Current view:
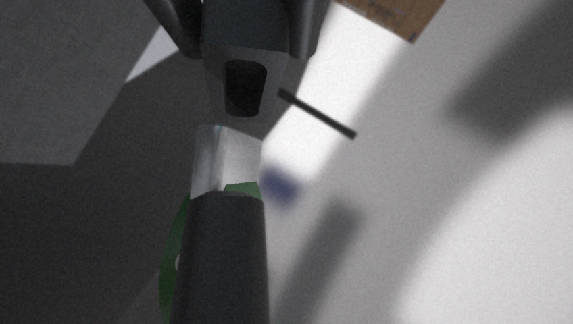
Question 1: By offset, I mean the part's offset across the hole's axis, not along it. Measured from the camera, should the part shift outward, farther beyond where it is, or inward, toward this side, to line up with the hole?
Outward

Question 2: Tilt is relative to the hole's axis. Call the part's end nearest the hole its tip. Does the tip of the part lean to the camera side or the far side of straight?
It leans to the camera side, by 14°.

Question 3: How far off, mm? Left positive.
1.3 mm

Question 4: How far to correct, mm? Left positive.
-1.3 mm

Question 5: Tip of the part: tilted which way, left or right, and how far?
4° to the right
